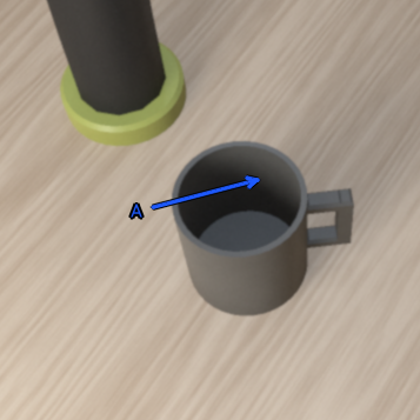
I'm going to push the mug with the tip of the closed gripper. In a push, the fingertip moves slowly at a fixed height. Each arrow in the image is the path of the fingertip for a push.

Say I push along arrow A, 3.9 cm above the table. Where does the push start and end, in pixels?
From [153, 207] to [257, 179]

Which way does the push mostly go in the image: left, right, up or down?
right

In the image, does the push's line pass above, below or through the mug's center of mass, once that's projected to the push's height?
Above it

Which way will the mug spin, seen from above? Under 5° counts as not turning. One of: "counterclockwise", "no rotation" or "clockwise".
clockwise
